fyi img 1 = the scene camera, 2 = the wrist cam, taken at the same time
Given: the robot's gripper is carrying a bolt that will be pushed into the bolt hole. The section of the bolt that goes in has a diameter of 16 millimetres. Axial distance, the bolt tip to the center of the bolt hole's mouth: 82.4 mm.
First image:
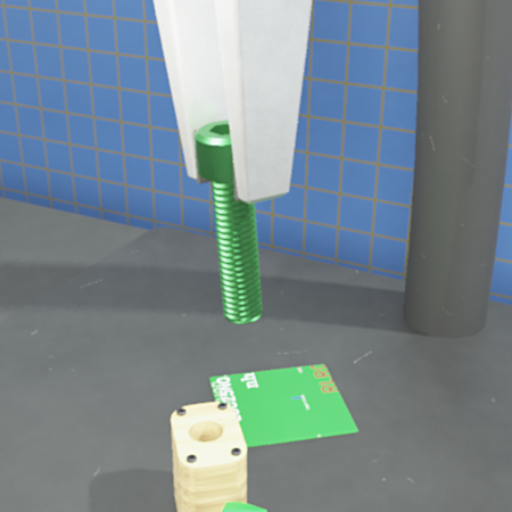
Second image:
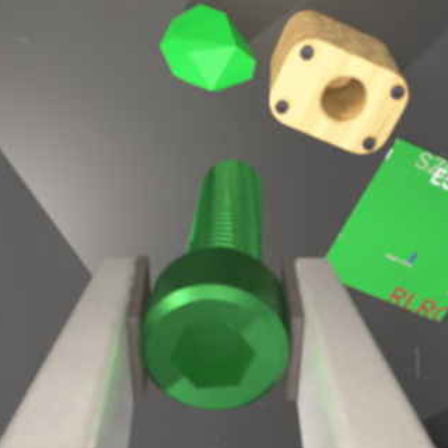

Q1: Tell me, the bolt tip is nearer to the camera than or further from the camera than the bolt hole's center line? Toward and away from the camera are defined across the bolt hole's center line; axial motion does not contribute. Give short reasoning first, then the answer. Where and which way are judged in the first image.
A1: The first image: tip at (243, 314), bolt hole at (205, 429)
The second image: tip at (231, 187), bolt hole at (345, 100)
Let g be the gap along the axis, d the offset away from the first image's camera, and s the offset to the right in the first image
s ≈ 17.0 mm
In the first image it looks 44.4 mm out along the axis: 0.79 g + 0.62 d - 0.02 s = 44.4
In the second image it looks -33.4 mm across the axis (right is positive): 0.62 d - 0.78 s = -33.4
Solving: g = 82.1 mm, d = -32.5 mm
=> Nearer
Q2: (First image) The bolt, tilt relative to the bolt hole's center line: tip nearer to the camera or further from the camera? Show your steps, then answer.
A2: If it were straight, the bolt would be seen about 60° from end-on
It's seen about 58° from end-on
Its back end leans 60 - 58 = 2° nearer to the camera, so its tip points further from the camera
=> Further
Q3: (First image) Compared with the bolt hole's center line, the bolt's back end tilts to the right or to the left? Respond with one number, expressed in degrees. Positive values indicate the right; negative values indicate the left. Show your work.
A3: Tip at (243, 314)
50 mm back along its center line: (234, 201)
If it were straight, that would be at (243, 199)
The difference has a component of 9.5 px to the left
At about 2.66 px/mm, that's 9.5 / 2.66 = 3.6 mm
Its back end leans asin(3.6 / 50) = 4° that way, so its tip points to the right
=> -4
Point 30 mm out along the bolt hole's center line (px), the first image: (204, 377)
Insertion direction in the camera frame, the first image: [-0.03, 0.91, 0.41]
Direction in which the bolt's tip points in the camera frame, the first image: [0.04, 0.89, 0.45]
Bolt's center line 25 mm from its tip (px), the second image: (227, 225)
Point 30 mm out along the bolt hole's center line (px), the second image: (352, 129)
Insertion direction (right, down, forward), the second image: [0.07, -0.56, 0.83]
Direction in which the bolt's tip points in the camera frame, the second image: [0.06, -0.50, 0.87]
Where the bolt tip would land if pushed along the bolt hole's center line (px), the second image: (244, 91)
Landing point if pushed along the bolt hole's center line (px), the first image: (242, 474)
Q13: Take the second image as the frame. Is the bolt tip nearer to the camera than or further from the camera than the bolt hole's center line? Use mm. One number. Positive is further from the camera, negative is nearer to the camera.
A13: -7.3
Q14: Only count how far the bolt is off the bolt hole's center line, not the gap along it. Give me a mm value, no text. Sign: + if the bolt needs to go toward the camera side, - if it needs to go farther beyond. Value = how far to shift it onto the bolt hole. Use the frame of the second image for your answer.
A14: -7.3
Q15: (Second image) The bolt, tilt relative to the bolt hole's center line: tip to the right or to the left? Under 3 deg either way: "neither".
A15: neither
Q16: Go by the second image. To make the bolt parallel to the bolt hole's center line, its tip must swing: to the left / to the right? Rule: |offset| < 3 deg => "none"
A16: none
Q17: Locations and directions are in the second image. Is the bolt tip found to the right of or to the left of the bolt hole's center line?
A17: Left
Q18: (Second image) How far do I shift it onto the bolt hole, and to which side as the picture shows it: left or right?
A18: 35.8 mm to the right
